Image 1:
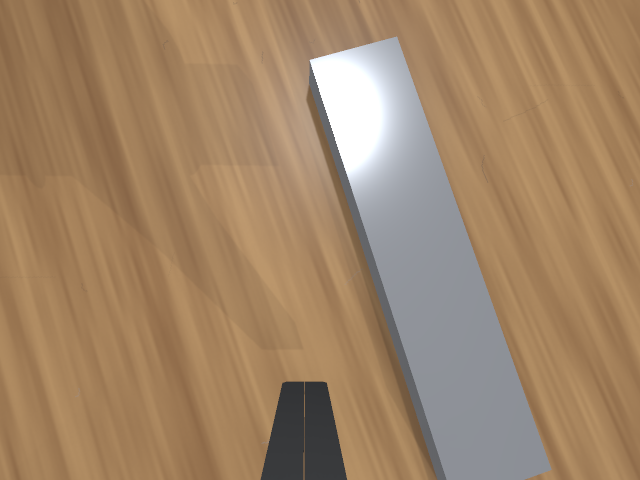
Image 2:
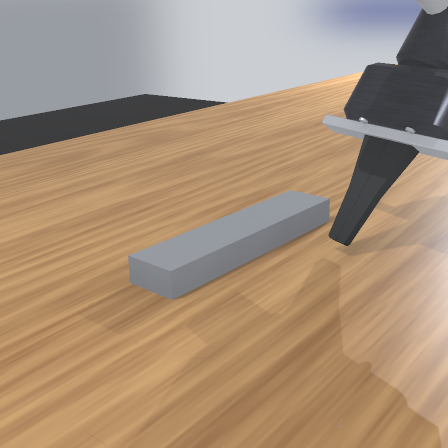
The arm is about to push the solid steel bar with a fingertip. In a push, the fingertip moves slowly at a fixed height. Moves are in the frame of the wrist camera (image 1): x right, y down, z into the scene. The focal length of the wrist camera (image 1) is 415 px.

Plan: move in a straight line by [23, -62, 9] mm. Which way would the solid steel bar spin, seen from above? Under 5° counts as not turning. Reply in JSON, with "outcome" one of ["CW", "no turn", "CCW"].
{"outcome": "CW"}

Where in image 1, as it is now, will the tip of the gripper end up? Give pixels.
[374, 186]

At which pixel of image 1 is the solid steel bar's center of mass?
[417, 255]

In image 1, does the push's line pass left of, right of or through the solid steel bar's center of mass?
Left of it

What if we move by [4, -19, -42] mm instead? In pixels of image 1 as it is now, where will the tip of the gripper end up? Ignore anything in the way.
[317, 363]

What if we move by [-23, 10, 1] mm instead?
[231, 415]

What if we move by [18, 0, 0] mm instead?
[363, 385]

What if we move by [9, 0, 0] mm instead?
[335, 385]
